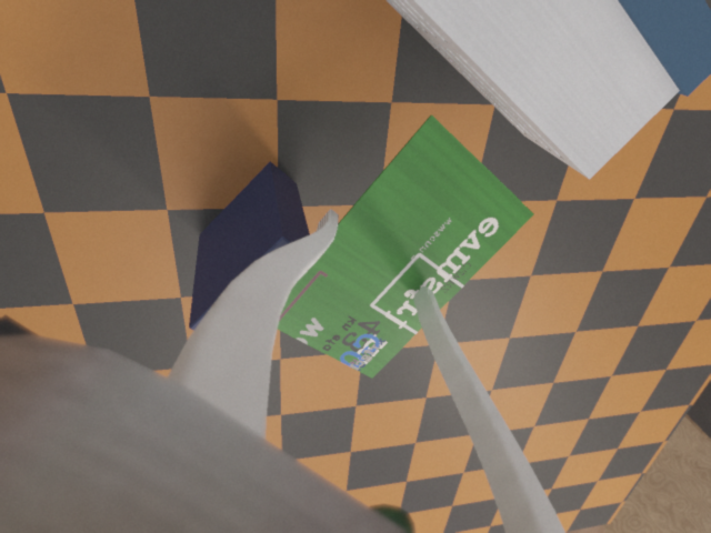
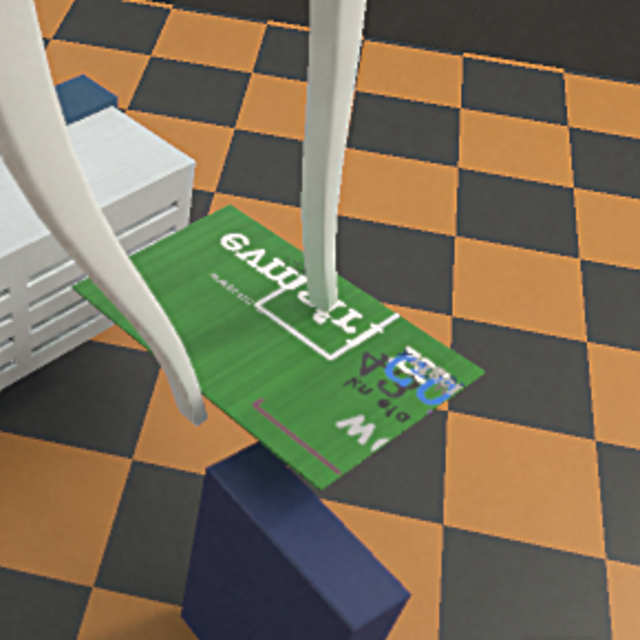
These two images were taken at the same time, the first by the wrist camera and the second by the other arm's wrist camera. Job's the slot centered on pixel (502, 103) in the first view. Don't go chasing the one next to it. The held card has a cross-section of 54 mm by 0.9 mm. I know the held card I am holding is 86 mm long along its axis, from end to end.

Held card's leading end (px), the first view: (487, 168)
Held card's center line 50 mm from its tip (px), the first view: (383, 280)
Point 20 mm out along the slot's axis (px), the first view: (461, 150)
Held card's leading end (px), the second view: (153, 244)
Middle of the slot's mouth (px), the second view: (105, 266)
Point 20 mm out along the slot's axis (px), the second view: (152, 302)
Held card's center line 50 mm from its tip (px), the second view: (289, 343)
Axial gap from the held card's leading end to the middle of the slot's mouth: 18.8 mm
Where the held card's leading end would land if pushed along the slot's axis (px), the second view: (107, 209)
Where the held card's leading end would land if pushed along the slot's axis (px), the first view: (530, 120)
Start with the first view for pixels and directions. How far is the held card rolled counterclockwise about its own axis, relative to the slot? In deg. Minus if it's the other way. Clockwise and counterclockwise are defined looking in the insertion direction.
+2
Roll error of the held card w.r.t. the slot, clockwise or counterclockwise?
Counterclockwise
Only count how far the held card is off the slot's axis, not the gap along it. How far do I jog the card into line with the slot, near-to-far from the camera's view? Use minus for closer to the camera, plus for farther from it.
+15.8 mm
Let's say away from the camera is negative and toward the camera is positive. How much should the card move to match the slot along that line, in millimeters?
-15.8 mm
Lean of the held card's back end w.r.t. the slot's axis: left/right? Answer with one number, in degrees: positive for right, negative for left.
0
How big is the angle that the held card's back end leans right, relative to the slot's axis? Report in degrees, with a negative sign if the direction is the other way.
0
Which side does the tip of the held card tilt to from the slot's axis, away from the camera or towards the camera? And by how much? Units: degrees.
Away, 4°
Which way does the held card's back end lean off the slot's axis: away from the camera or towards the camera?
Towards
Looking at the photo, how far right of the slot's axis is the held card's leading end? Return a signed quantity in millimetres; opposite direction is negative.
+10.3
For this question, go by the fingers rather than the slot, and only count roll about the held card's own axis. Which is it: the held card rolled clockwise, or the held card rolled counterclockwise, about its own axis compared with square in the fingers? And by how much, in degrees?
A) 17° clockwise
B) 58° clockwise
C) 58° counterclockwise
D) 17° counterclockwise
A
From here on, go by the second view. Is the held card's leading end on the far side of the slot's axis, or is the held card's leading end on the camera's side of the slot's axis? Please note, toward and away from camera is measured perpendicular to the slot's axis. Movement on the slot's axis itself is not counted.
Camera's side
